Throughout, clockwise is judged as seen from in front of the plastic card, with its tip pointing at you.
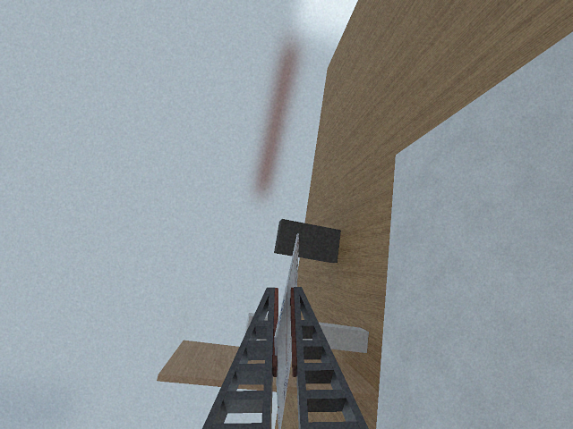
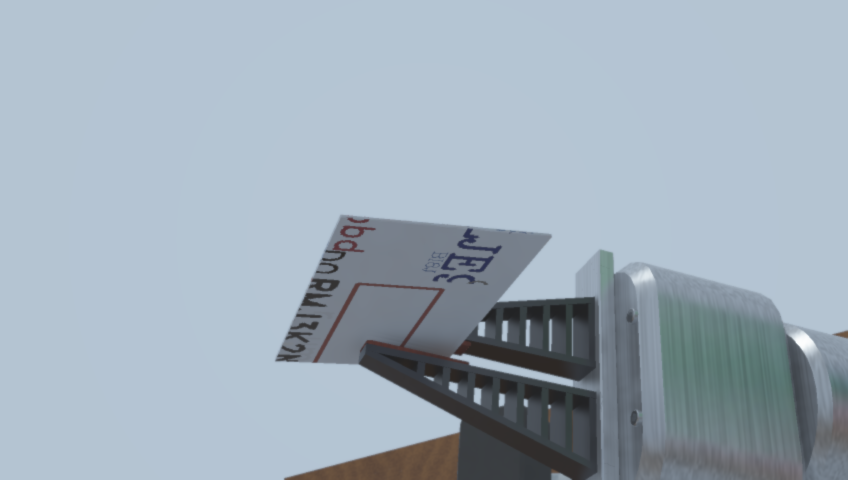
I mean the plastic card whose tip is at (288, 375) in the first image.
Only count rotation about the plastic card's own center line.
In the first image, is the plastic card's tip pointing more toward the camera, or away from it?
away

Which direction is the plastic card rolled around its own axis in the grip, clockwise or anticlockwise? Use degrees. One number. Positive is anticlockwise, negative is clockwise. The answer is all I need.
10
